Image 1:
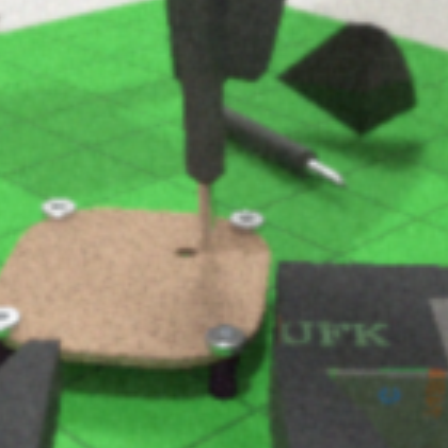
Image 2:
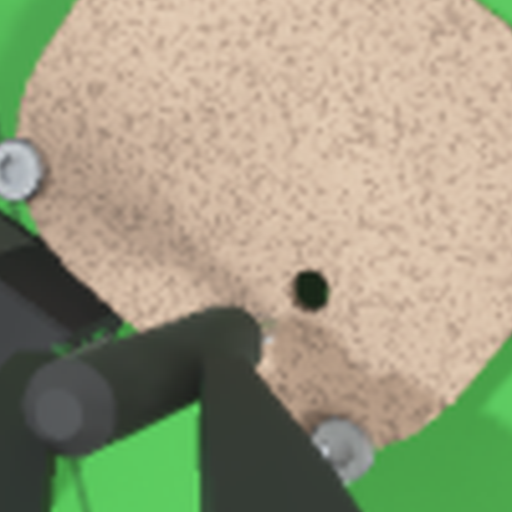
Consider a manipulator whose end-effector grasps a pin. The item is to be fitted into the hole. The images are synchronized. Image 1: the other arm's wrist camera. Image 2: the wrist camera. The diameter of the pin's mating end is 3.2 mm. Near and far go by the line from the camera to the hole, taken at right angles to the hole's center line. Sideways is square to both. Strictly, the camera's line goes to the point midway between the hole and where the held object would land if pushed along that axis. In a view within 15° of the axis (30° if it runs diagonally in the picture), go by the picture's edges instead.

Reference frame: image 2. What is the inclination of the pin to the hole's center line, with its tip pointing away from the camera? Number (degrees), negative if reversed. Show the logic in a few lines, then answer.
If it were straight, the pin would be seen about 21° from end-on
It's seen about 19° from end-on
Its tail end leans 21 - 19 = 2° closer to the camera, so its tip points farther from the camera
Final answer: 2

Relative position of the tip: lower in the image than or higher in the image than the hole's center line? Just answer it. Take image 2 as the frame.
Lower

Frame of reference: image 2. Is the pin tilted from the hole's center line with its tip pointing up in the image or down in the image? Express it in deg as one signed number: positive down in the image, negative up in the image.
2

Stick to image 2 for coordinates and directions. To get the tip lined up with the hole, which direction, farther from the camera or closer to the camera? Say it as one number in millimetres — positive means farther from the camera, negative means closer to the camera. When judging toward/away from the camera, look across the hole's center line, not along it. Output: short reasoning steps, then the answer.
Image 2: tip at (277, 322), hole at (309, 291)
Image 1: tip at (208, 247), hole at (186, 252)
Let g be the gap along the axis, d the offset away from image 2's camera, and s the offset downward in image 2
s ≈ 1.2 mm
In image 2 it looks 4.4 mm out along the axis: 0.34 g + 0.94 d - 0.01 s = 4.4
In image 1 it looks 1.0 mm out along the axis: 0.89 g - 0.21 d + 0.4 s = 1.0
Solving: g = 1.6 mm, d = 4.1 mm
Final answer: -4.1

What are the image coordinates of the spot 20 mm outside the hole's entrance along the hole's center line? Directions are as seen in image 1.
(187, 155)

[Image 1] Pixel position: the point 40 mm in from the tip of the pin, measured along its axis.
(200, 45)

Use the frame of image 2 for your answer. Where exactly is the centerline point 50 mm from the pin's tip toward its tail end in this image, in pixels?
(73, 407)

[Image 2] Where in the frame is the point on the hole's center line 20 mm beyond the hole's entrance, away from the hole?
(243, 326)

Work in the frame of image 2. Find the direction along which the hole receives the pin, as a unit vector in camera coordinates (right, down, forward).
[0.39, -0.14, 0.91]

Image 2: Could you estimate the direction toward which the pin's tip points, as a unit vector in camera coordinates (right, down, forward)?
[0.38, -0.09, 0.92]

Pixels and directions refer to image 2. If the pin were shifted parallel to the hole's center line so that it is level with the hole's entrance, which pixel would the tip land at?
(282, 319)

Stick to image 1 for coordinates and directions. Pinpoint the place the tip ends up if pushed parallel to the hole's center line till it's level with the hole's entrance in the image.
(208, 254)

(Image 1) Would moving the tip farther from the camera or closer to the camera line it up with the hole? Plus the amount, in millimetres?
Farther, 0.9 mm
